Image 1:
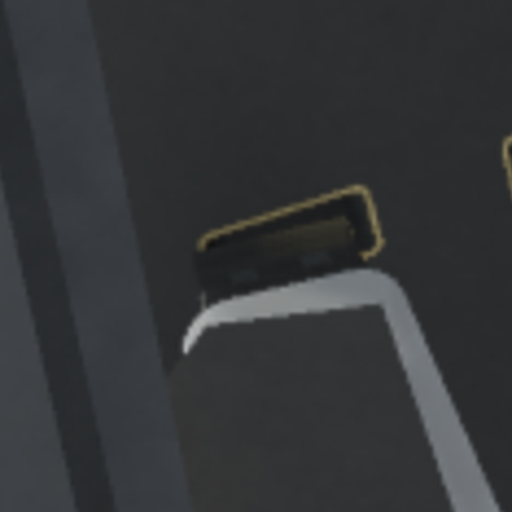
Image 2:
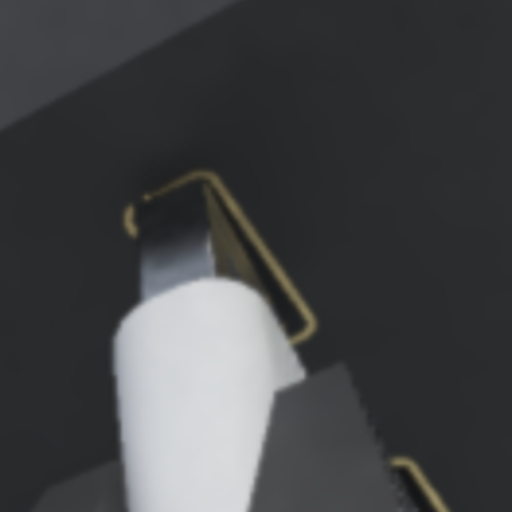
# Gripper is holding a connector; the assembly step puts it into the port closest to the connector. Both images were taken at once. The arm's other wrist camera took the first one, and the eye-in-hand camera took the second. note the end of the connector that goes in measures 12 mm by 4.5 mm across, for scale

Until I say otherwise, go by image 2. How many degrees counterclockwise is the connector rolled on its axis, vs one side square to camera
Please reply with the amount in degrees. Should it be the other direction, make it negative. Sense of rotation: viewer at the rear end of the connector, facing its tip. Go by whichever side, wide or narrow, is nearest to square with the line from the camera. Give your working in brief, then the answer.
Across its tip, its midline runs from (174, 281) to (244, 251)
Square to the camera, that would run from (170, 272) to (247, 260)
So it's rolled about 18° counterclockwise
So: 18
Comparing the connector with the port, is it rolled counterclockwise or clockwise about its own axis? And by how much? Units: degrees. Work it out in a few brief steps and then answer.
Across its tip, its midline runs from (174, 281) to (244, 251)
Matched to the port, that would run from (175, 284) to (243, 248)
So it's rolled about 5° clockwise
So: 5° clockwise
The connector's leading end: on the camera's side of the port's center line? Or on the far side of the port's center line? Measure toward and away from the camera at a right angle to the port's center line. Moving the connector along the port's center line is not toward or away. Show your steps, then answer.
Image 2: tip at (209, 266), port at (220, 271)
Image 1: tip at (273, 259), port at (291, 244)
Let g be the gap along the axis, d the offset away from image 2's camera, and s the offset to the right in image 2
s ≈ -0.6 mm
In image 2 it looks -0.4 mm out along the axis: 0.57 g + 0.82 d = -0.4
In image 1 it looks -1.6 mm across the axis (right is positive): 0.91 d + 0.42 s = -1.6
Solving: g = 1.4 mm, d = -1.5 mm
So: camera's side
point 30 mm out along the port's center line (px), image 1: (364, 461)
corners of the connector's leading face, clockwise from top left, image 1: (190, 251), (346, 214), (355, 267), (200, 304)
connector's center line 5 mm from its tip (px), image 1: (283, 290)
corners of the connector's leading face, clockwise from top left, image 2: (129, 203), (201, 172), (286, 327), (216, 357)
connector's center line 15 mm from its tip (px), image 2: (233, 428)
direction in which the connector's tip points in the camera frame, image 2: [-0.09, -0.41, 0.91]
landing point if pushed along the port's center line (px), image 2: (207, 251)
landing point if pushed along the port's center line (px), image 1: (271, 250)
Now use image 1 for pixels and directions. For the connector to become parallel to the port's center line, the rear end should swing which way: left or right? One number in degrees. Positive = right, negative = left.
0
